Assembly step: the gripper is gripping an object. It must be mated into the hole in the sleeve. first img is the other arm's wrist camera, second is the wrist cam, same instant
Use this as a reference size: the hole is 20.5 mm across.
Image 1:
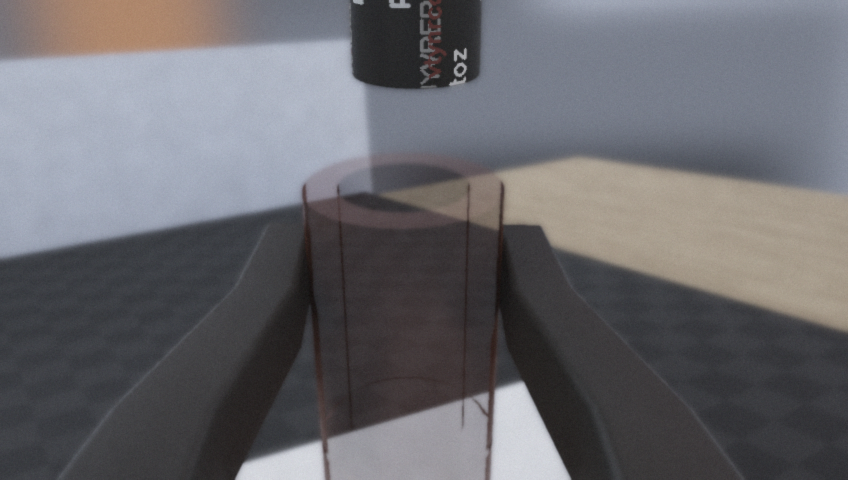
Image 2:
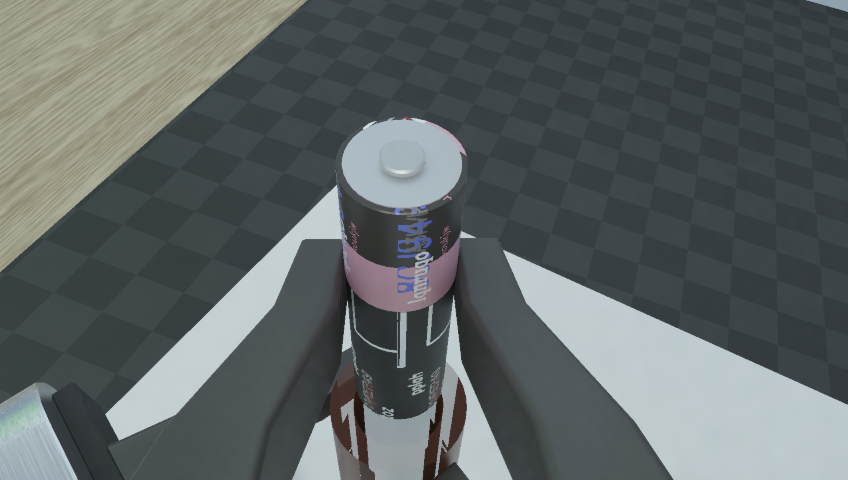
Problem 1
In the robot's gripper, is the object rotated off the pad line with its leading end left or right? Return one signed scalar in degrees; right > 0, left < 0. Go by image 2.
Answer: -1
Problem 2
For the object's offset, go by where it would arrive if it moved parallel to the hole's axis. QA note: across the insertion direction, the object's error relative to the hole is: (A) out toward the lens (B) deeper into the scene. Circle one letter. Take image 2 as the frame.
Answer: A
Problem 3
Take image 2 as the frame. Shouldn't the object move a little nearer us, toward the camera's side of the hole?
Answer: No
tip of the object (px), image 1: [416, 74]
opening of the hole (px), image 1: [403, 185]
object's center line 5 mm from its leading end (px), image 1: [415, 39]
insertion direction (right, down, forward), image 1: [0.00, 0.90, 0.44]
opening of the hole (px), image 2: [398, 403]
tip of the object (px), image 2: [399, 378]
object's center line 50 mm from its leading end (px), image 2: [401, 229]
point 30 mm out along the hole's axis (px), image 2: [399, 337]
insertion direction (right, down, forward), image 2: [-0.03, 0.61, 0.79]
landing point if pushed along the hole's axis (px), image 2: [398, 414]
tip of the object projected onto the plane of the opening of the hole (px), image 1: [416, 189]
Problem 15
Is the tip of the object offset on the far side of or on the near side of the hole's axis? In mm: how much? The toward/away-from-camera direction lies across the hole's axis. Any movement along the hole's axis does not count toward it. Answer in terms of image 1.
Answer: near side, 1.4 mm
